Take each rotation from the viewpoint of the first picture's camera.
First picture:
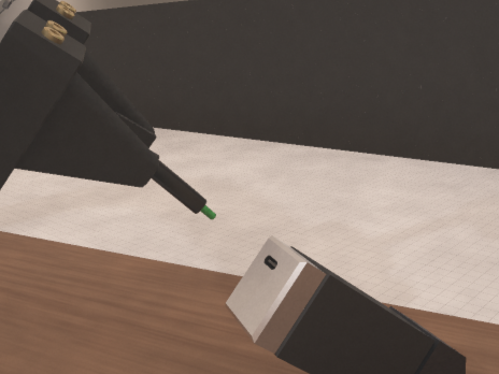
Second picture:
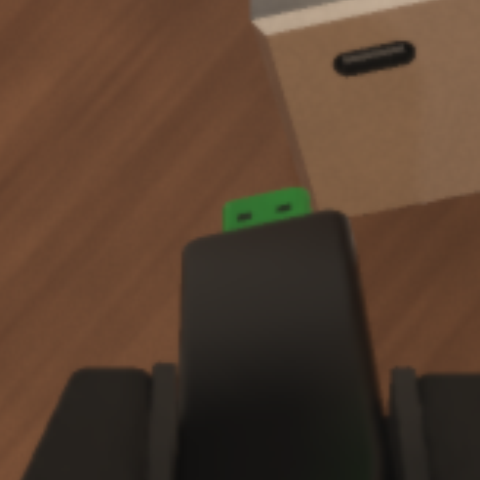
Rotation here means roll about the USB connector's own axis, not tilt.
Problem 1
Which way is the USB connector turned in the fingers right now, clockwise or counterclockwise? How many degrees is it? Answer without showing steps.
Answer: counterclockwise, 15°
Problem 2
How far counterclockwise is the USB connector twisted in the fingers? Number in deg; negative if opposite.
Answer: 15
